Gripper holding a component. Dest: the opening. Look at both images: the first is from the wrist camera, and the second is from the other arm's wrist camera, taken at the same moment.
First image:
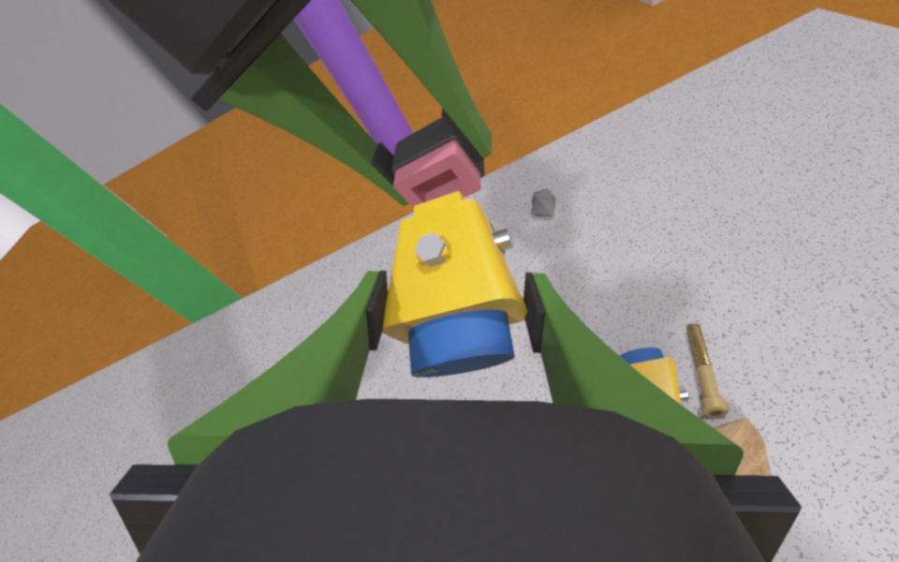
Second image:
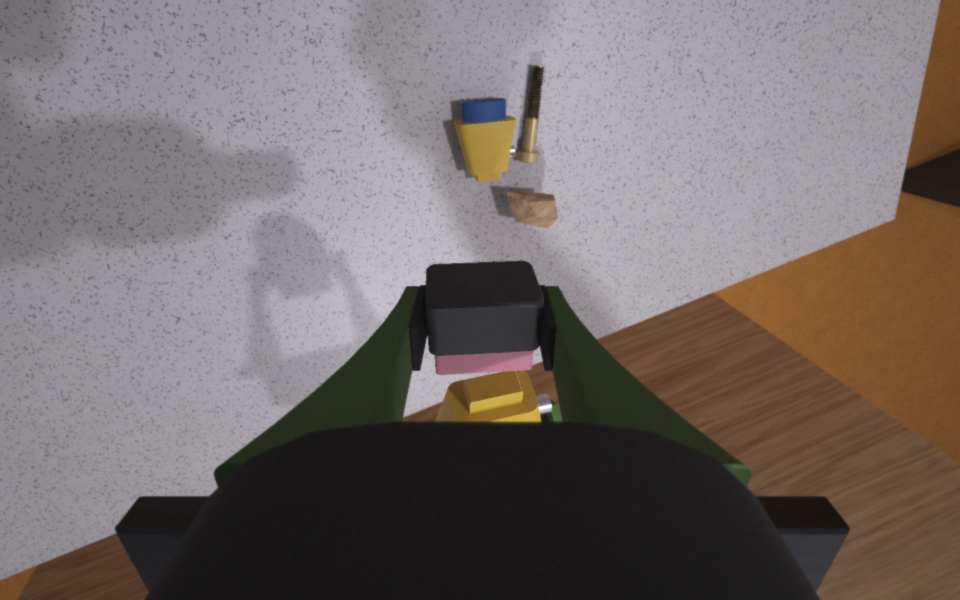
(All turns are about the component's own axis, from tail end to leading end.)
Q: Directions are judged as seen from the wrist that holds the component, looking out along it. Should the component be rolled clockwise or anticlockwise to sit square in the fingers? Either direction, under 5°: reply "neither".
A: clockwise
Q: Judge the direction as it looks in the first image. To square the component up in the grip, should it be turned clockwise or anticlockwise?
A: clockwise
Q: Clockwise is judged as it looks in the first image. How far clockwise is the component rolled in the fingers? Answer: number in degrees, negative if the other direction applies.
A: -22.0
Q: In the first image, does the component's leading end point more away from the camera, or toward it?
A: away
